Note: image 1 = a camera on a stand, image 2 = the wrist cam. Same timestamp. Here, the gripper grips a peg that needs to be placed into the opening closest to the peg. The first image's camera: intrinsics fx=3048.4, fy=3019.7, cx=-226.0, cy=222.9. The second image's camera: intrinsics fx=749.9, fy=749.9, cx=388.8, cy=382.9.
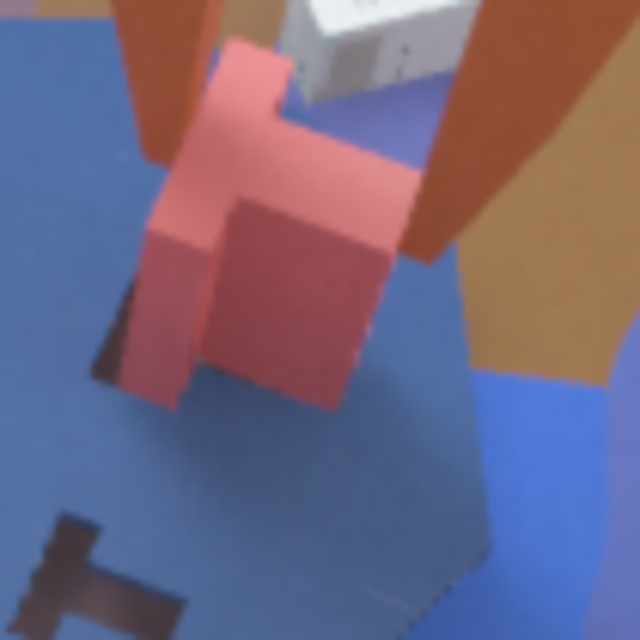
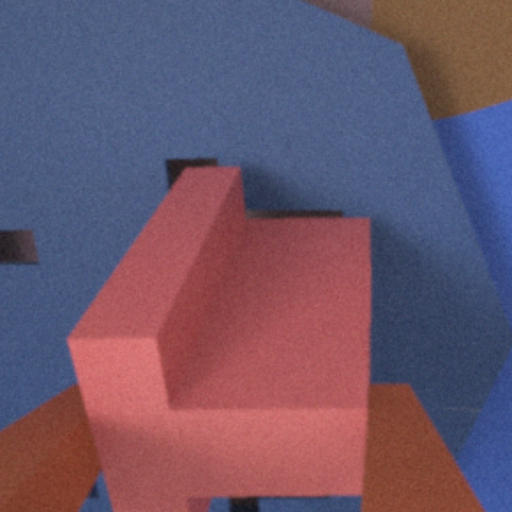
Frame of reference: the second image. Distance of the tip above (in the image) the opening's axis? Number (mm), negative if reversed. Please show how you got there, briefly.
Tip at (284,252), opening at (259,246)
Gap along the axis ≈ 3.5 mm
Pushed straight in, it lands at (286,248)
Its miss has a component of 2.8 px toward the bottom of the picture
Scale that way ≈ 4.05 px/mm
Offset = 2.8 / 4.05 = 0.7 mm
Final answer: -0.7

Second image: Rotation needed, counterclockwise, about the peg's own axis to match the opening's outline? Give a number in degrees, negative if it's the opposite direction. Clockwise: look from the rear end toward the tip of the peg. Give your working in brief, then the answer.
Across its tip, its midline runs from (198,252) to (370,251)
Matched to the opening, that would run from (198,253) to (370,250)
So it's rolled about 1° clockwise
Final answer: 1

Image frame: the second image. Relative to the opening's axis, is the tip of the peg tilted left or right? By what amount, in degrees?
Left, 2°

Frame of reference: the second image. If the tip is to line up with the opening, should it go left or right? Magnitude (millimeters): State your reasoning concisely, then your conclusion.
Tip at (284,252), opening at (259,246)
Gap along the axis ≈ 3.5 mm
Pushed straight in, it lands at (286,248)
Its miss has a component of 27.1 px right
Scale that way ≈ 4.06 px/mm
Offset = 27.1 / 4.06 = 6.7 mm
Final answer: Left, 6.7 mm

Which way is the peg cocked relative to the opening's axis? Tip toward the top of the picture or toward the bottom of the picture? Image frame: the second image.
Up

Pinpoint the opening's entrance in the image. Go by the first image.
(219,333)

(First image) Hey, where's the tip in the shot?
(252,338)

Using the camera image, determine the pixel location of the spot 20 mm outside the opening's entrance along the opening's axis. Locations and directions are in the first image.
(232,279)

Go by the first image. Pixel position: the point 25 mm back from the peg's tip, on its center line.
(265,289)

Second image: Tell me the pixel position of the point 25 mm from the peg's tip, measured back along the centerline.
(272,298)

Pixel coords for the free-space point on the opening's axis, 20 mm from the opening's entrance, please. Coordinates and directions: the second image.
(243,265)

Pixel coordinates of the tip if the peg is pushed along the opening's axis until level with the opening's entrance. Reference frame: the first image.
(250,347)

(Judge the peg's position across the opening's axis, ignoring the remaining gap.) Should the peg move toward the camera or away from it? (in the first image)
away

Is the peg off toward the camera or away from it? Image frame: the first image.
toward
